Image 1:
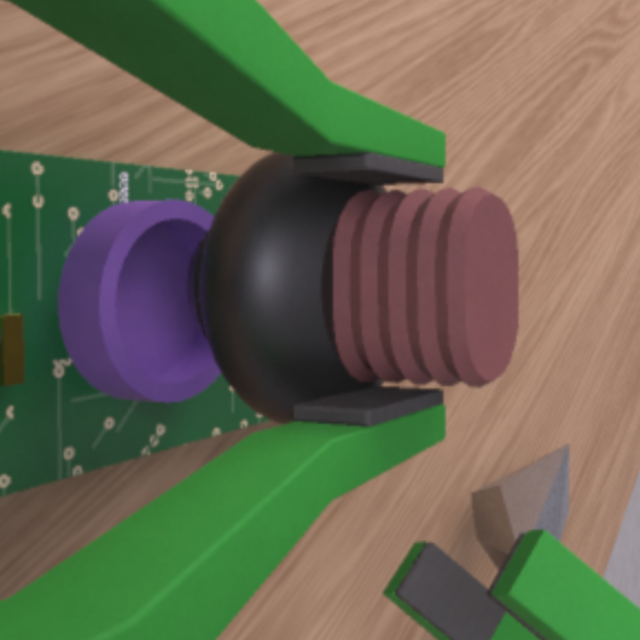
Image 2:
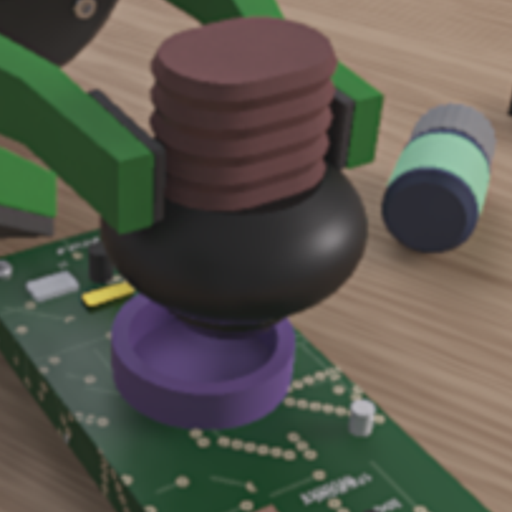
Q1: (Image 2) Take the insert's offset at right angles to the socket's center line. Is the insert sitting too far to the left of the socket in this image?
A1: No

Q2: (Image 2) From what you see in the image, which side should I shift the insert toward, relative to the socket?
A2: The left

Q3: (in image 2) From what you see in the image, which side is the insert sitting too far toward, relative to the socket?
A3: The right

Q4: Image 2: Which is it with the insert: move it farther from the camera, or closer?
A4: Move it farther from the camera, 1.1 mm.
